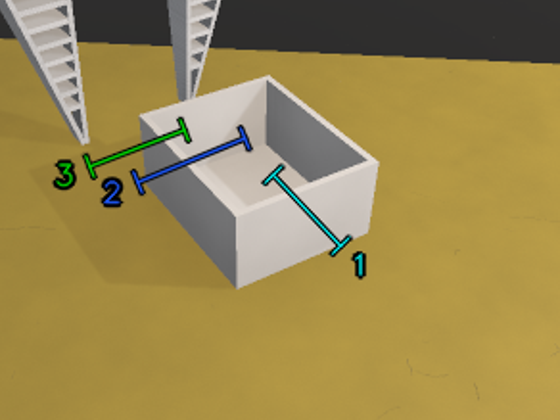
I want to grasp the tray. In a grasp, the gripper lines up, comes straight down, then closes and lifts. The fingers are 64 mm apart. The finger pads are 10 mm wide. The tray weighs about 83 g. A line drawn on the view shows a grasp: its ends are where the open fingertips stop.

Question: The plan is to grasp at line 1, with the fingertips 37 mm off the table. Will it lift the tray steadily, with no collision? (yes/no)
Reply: yes
